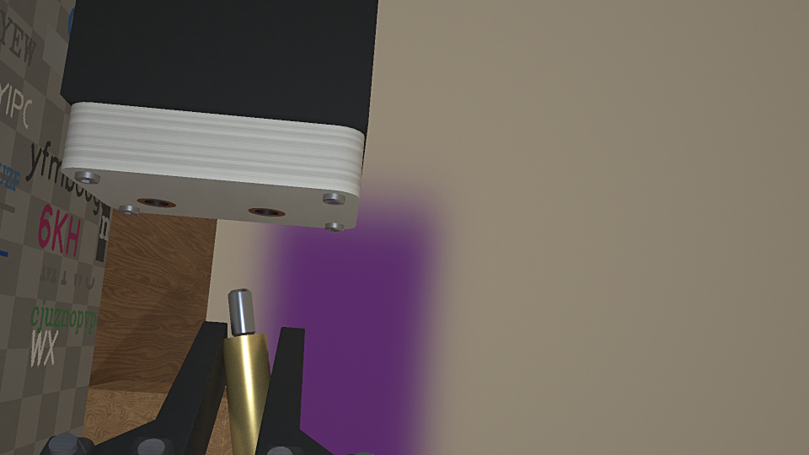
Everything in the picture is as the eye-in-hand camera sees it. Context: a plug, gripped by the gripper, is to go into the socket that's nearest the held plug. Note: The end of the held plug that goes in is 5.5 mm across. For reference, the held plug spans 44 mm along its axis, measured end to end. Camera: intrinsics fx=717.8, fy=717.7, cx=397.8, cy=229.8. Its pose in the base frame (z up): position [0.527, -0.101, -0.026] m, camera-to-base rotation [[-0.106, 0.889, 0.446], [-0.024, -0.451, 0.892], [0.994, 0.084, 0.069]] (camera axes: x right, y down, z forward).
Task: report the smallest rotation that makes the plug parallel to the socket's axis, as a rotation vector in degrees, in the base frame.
[7, 10, 0]
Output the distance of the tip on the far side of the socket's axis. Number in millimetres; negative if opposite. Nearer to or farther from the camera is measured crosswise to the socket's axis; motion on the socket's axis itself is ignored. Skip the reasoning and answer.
-5
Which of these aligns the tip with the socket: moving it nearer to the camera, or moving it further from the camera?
further
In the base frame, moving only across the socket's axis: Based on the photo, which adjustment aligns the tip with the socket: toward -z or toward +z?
+z
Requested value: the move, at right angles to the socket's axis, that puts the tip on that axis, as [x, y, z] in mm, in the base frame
[3.6, 4.6, 3.7]
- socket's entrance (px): [266, 212]
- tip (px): [239, 289]
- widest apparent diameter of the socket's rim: 24 px
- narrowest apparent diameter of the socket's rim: 5 px
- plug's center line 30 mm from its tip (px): [252, 420]
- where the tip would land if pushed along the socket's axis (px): [248, 205]
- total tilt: 12 degrees
